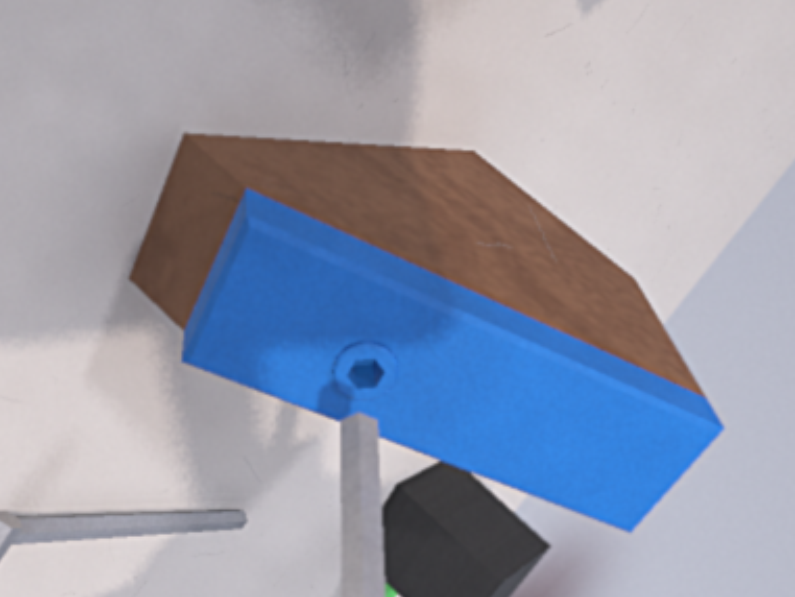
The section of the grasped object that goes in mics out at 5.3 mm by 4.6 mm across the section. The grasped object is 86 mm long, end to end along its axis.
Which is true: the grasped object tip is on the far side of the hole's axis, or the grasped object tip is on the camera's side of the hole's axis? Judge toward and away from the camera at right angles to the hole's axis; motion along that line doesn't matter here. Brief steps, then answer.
Leading end at (358, 426), hole at (365, 374)
Gap along the axis ≈ 22.8 mm
Pushed straight in, it lands at (345, 331)
Its miss has a component of 45.1 px towards the camera
Scale that way ≈ 6.21 px/mm
Offset = 45.1 / 6.21 = 7.3 mm
Answer: camera's side
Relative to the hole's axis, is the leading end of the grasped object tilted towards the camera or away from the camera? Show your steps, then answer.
If it were straight, the grasped object would be seen about 35° from end-on
It's seen about 44° from end-on
Its back end leans 44 - 35 = 9° away from the camera, so its leading end points towards the camera
Answer: towards
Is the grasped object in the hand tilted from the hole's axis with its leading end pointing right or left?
right
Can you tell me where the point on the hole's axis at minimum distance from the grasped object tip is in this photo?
(380, 471)
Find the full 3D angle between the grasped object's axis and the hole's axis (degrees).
9
